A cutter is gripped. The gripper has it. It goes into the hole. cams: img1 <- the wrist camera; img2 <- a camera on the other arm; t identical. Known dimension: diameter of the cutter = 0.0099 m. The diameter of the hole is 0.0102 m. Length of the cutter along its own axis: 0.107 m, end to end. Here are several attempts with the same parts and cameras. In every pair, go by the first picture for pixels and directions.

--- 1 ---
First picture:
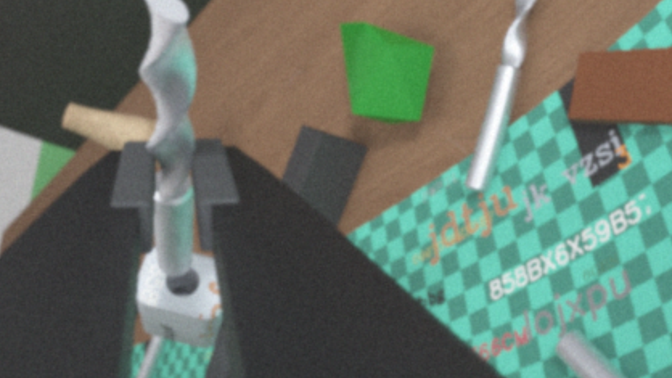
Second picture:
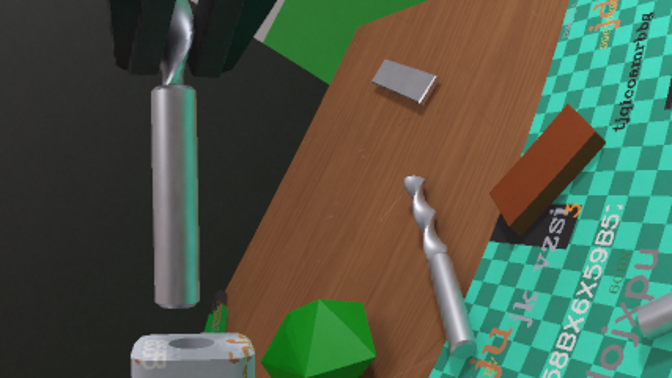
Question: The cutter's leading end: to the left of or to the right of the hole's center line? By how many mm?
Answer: left, 2 mm

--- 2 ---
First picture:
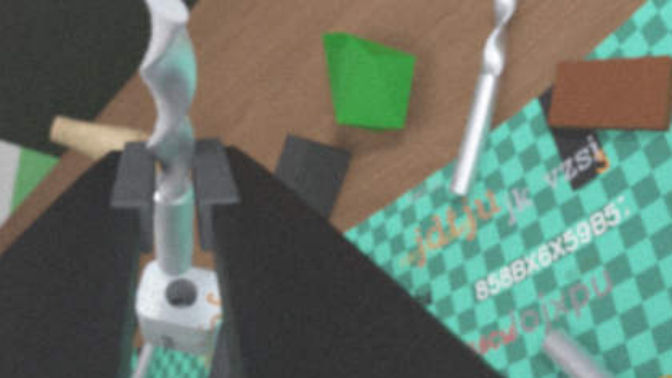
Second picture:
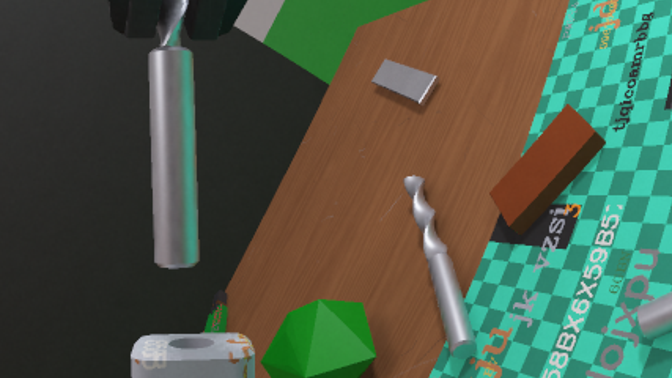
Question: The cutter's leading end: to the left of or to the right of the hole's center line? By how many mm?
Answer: left, 2 mm

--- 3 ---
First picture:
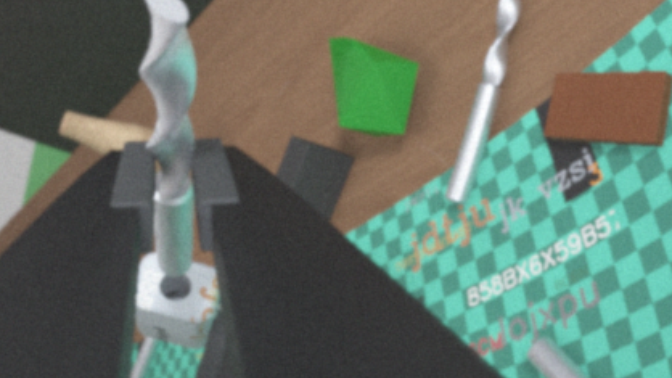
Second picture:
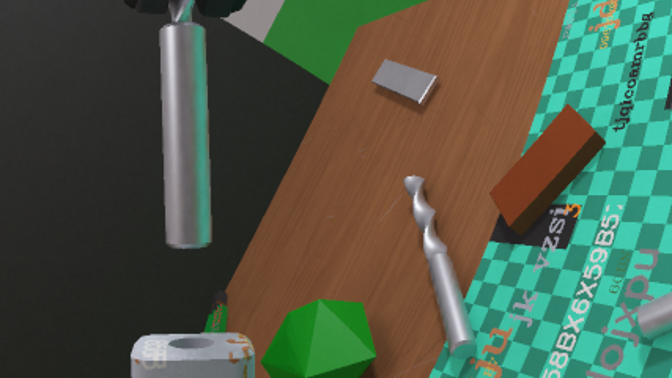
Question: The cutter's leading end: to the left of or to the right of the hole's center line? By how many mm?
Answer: 0 mm

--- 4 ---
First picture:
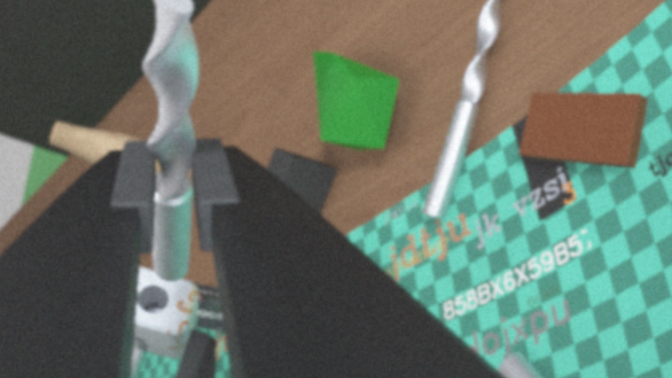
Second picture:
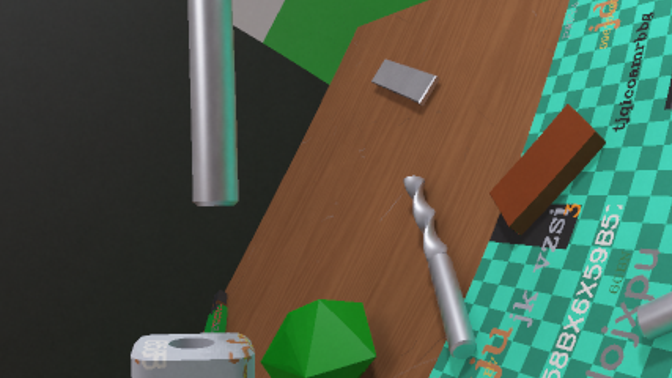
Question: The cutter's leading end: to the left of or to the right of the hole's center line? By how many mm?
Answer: right, 6 mm
